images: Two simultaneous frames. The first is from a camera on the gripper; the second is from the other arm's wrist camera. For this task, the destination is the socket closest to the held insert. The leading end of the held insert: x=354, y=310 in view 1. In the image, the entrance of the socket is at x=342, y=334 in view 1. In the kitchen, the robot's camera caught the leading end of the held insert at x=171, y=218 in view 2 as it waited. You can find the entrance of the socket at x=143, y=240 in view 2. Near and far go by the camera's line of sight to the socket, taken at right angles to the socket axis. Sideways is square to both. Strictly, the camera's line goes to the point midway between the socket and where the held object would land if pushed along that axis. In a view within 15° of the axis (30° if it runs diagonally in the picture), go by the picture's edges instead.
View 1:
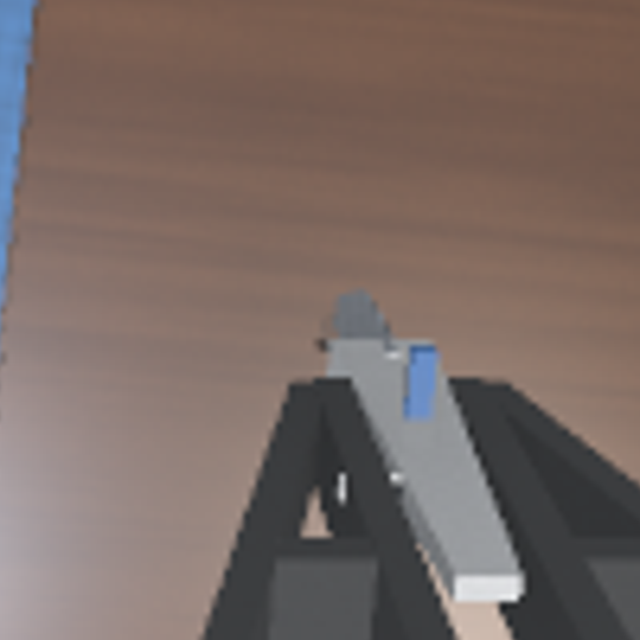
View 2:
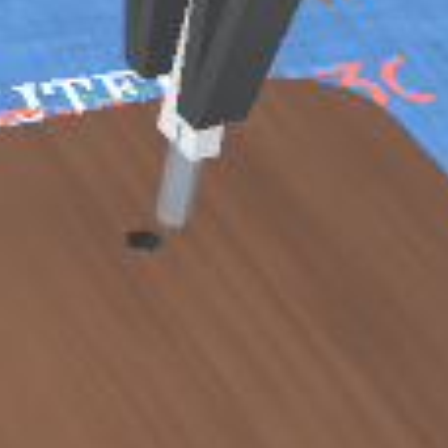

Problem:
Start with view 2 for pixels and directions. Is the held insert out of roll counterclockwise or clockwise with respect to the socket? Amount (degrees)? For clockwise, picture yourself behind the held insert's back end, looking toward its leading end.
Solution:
Can't tell exactly from this view: somewhere between 3 degrees clockwise and 32 degrees counterclockwise. A closer look or another angle would help.
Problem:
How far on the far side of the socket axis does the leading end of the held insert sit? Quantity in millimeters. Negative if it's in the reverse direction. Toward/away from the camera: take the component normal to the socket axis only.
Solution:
1.6
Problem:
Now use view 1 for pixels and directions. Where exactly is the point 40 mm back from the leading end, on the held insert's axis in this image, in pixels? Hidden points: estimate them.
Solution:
x=462, y=534
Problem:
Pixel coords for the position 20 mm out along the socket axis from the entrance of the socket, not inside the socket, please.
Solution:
x=384, y=439
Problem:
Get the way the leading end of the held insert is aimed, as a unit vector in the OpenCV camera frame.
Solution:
[0.00, -0.42, 0.91]
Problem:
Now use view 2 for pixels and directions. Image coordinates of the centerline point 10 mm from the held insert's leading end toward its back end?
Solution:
x=186, y=146
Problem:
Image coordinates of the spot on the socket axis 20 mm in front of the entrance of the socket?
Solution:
x=167, y=94
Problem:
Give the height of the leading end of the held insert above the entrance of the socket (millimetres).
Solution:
2.5 mm
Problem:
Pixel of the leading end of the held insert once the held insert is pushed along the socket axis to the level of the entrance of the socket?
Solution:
x=168, y=235
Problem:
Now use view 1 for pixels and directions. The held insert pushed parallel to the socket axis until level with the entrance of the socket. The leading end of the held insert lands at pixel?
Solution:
x=350, y=298
